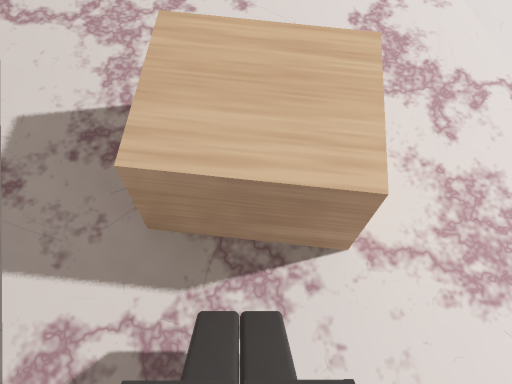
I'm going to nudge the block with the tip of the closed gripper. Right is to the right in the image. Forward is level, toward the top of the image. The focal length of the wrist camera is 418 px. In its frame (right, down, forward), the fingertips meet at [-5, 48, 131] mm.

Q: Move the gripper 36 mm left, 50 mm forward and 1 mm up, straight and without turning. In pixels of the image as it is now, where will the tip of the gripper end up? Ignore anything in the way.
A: [143, 198]

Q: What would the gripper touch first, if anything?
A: The block
